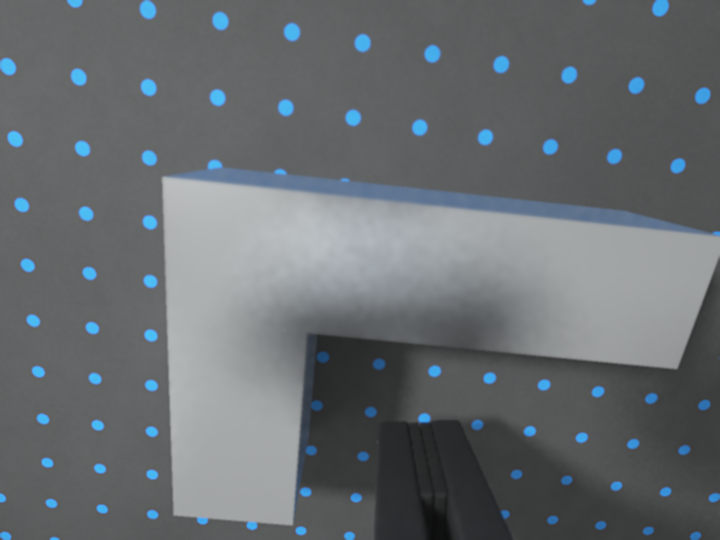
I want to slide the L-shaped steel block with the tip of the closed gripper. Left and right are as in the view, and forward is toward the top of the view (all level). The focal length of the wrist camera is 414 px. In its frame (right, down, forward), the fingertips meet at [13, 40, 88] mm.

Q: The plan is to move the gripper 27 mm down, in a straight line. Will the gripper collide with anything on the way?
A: Yes.

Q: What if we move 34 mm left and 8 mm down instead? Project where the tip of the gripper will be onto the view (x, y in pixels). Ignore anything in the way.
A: [265, 433]

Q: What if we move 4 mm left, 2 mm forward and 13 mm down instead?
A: [396, 413]

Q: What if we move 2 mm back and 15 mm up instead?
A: [429, 528]
